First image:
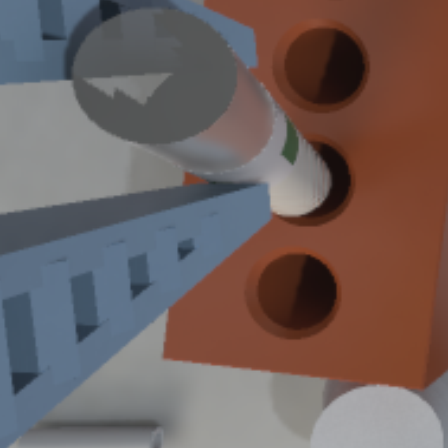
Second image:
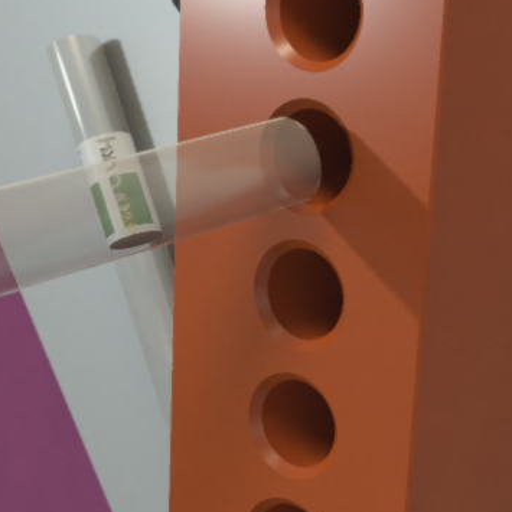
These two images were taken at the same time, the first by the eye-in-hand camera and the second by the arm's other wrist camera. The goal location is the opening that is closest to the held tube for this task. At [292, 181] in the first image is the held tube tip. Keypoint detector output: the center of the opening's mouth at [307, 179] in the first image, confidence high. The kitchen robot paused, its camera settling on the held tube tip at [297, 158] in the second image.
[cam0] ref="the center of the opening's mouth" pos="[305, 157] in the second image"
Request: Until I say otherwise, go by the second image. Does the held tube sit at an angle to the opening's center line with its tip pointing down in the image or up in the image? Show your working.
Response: Tip at [297, 158]
30 mm back along its center line: [90, 216]
If it were straight, that would be at [133, 172]
The difference has a component of 40.6 px down in the image
At about 8.68 px/mm, that's 40.6 / 8.68 = 4.7 mm
Its back end leans asin(4.7 / 30) = 9° that way, so its tip points up in the image
Answer: up
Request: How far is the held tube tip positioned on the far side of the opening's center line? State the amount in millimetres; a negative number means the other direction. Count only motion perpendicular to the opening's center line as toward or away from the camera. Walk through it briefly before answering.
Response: The second image: tip at [297, 158], opening at [305, 157]
The first image: tip at [292, 181], opening at [307, 179]
Let g be the gap along the axis, d the offset away from the second image's camera, and s the offset downward in the second image
s ≈ 0.0 mm
In the second image it looks 1.0 mm out along the axis: 0.61 g + 0.8 d = 1.0
In the first image it looks 2.2 mm out along the axis: 0.43 g - 0.9 d - 0.1 s = 2.2
Solving: g = 3.0 mm, d = -1.0 mm
Answer: -1.0
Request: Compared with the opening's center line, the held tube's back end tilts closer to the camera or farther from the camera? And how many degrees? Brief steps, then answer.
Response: Tip at [297, 158]
30 mm back along its center line: [90, 216]
If it were straight, that would be at [133, 172]
The difference has a component of 63.5 px farther from the camera
At about 6.23 px/mm, that's 63.5 / 6.23 = 10.2 mm
Its back end leans asin(10.2 / 30) = 20° that way, so its tip points closer to the camera
Answer: farther, 20 degrees
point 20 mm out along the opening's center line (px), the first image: [244, 191]
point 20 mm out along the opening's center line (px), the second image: [206, 166]
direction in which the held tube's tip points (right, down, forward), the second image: [0.71, -0.32, 0.63]
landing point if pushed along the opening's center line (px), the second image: [311, 157]
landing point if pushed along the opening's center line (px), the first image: [301, 180]
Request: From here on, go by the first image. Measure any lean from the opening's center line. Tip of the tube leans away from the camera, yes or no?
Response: Yes
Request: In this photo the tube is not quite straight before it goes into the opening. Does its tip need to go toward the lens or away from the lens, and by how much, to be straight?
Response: Toward the lens, 21°
